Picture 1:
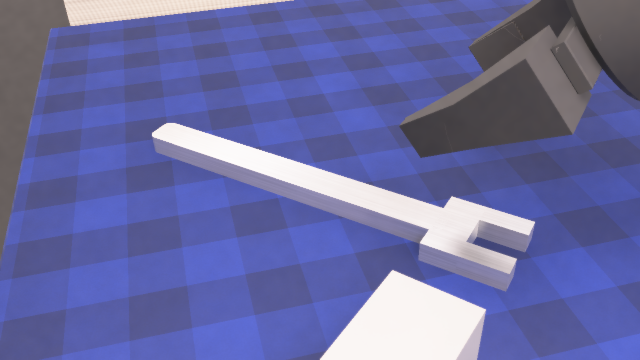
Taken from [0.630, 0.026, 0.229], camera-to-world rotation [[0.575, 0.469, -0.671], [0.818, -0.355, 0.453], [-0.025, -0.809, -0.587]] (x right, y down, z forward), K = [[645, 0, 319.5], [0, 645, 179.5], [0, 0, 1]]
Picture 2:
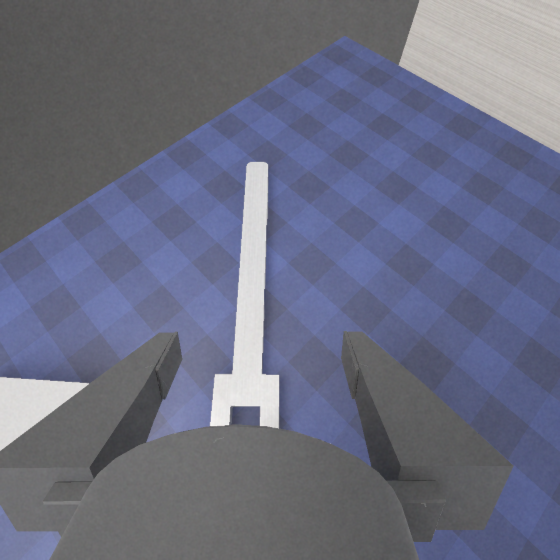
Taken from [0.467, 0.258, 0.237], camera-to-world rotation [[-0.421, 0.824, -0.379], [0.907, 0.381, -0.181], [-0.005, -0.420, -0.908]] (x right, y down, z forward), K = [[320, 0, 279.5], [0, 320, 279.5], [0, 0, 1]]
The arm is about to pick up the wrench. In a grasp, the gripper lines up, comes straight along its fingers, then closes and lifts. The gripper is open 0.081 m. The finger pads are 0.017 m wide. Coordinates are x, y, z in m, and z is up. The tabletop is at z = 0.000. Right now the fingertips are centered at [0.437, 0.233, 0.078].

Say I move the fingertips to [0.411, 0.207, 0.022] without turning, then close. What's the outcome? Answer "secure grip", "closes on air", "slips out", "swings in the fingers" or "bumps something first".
closes on air
